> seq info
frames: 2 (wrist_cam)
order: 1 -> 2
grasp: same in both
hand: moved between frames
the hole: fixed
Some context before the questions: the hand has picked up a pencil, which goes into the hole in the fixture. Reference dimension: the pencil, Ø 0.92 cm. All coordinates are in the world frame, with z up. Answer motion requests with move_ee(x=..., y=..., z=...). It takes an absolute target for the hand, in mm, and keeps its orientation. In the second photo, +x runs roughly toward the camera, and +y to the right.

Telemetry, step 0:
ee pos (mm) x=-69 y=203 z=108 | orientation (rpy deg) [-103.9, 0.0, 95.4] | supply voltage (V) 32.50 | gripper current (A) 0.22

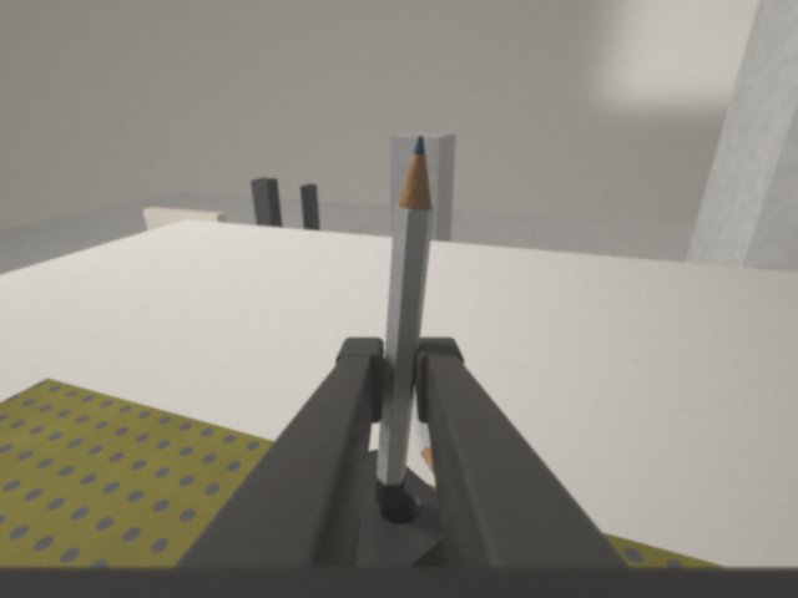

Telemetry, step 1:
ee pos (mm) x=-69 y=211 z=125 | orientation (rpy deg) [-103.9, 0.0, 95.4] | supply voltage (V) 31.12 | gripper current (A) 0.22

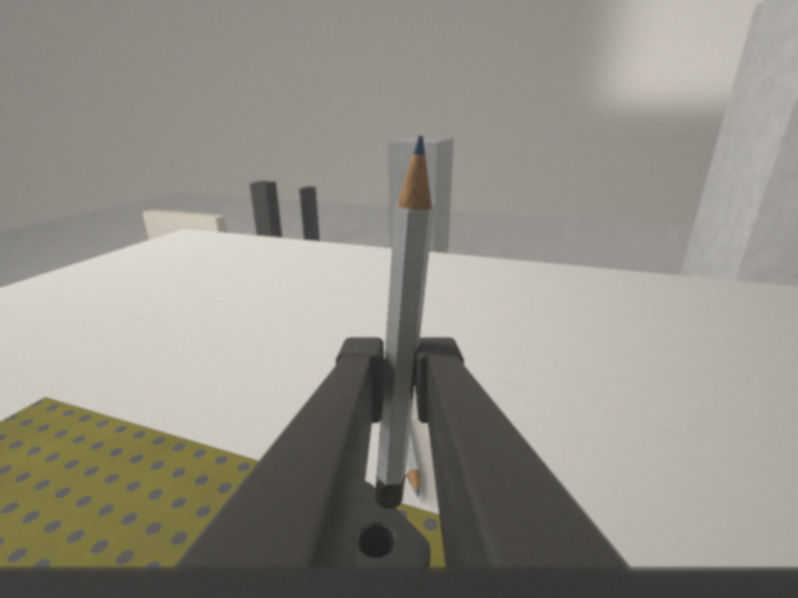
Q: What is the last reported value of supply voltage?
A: 31.12 V

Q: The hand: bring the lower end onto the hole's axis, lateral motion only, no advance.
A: move_ee(x=-70, y=207, z=125)

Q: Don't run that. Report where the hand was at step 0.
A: x=-69 y=203 z=108
